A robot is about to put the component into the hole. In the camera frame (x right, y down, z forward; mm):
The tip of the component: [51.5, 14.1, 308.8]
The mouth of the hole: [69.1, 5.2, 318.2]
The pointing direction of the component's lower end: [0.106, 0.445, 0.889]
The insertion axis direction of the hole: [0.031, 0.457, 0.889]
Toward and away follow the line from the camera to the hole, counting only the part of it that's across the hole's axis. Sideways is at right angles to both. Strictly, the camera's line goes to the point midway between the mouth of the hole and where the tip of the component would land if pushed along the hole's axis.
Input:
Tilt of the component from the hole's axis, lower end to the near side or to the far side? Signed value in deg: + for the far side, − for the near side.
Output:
2
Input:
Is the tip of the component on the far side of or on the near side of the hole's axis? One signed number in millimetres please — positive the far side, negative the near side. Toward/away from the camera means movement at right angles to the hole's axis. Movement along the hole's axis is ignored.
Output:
-18
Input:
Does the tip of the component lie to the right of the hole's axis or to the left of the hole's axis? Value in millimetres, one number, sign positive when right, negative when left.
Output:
-12
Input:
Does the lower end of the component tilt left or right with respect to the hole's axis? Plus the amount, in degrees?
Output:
Right, 4 degrees
